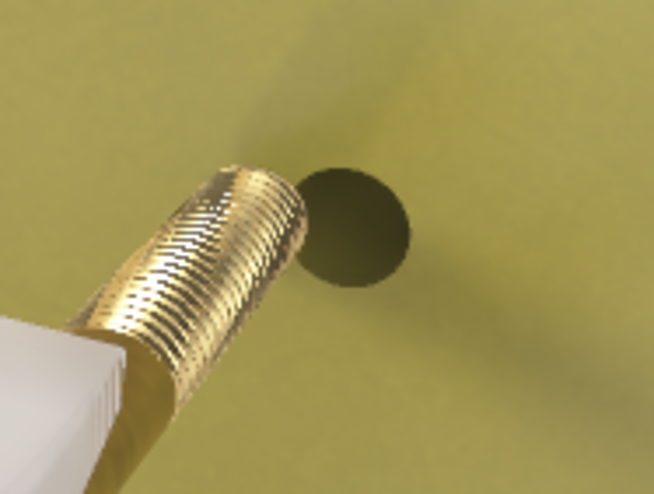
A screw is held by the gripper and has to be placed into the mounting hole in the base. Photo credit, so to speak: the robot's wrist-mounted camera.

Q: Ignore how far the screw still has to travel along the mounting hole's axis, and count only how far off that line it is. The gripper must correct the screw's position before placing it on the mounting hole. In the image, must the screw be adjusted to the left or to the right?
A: To the right
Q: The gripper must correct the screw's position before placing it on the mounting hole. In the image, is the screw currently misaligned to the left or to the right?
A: To the left
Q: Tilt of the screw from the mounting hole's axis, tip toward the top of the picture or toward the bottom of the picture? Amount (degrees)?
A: Up, 4 deg
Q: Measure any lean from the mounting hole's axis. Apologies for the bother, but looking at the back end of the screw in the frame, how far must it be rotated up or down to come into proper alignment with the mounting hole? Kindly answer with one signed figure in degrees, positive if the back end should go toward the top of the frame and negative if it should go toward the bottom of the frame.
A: +4°
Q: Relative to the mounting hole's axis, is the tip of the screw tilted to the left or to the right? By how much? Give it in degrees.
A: Left, 1 deg
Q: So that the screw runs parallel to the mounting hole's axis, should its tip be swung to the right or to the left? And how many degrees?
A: Right, 1 deg
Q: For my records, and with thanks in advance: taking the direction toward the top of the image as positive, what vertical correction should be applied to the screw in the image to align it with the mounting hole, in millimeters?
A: -1.3 mm
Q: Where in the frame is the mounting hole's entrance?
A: (346, 228)
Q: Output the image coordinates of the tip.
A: (254, 214)
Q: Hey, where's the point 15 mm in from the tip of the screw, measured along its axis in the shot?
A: (153, 333)
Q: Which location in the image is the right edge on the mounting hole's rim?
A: (410, 227)
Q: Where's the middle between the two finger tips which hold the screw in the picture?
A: (46, 489)
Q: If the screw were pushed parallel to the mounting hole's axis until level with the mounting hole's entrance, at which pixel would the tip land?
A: (262, 207)
